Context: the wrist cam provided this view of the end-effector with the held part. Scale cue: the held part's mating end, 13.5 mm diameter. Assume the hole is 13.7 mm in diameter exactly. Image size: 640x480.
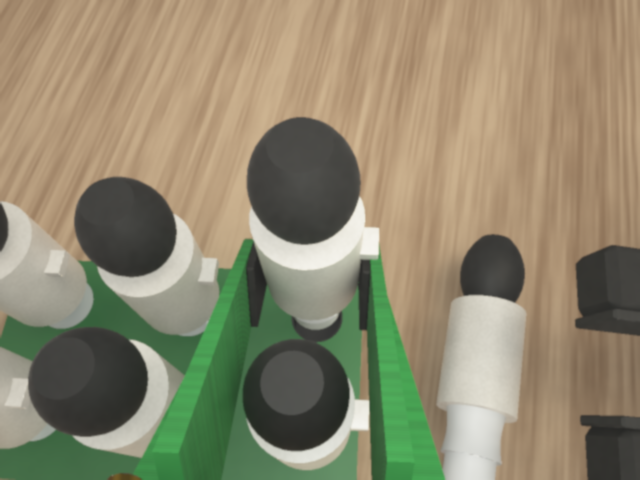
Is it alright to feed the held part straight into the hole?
Yes. It's lined up and straight, so slide it straight in.
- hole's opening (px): (316, 317)
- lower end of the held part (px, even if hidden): (315, 306)
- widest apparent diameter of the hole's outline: 47 px
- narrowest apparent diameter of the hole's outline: 45 px
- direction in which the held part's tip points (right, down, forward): [0.02, 0.42, 0.91]
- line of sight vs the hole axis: 17.2 degrees
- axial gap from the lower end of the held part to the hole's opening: 10.0 mm
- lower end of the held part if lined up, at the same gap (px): (315, 306)
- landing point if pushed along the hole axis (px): (316, 317)
